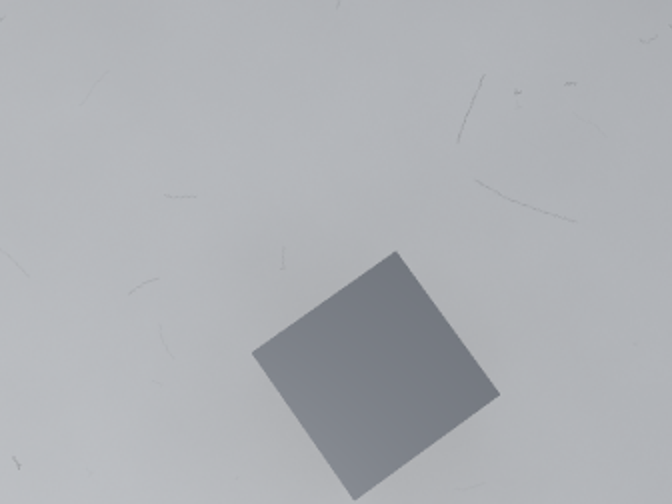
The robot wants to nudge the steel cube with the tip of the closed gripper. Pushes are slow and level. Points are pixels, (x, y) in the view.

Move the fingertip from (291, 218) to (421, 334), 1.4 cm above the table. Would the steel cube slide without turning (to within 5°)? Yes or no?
No
